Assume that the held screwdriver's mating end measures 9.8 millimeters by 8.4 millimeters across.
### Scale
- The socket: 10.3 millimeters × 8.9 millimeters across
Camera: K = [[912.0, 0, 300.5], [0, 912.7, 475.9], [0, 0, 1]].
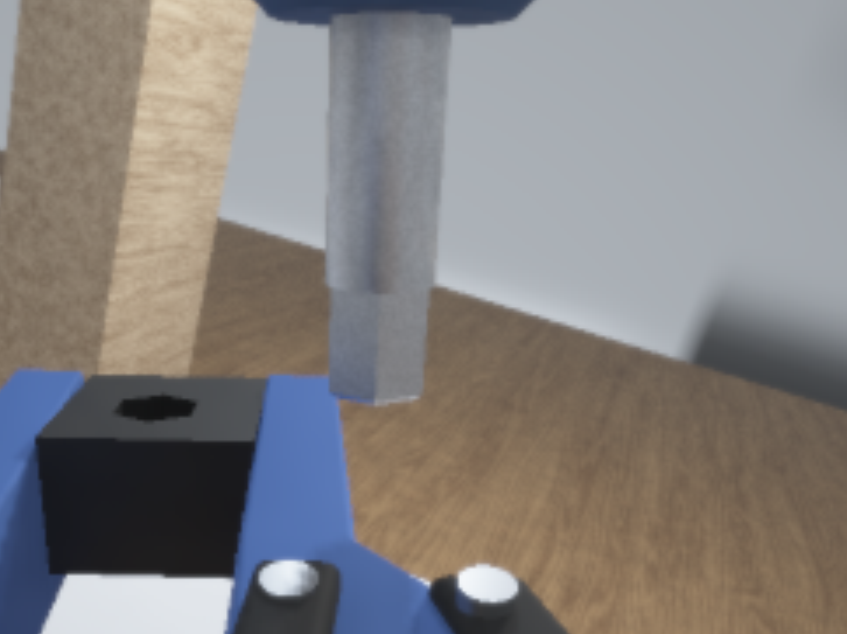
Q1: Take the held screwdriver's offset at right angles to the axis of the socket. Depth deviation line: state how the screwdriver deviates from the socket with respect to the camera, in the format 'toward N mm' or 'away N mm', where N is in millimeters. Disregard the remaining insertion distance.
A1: toward 19.1 mm

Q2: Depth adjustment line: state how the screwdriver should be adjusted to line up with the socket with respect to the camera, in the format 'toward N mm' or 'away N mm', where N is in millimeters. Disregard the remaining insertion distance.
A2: away 19.1 mm

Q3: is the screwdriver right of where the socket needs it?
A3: yes
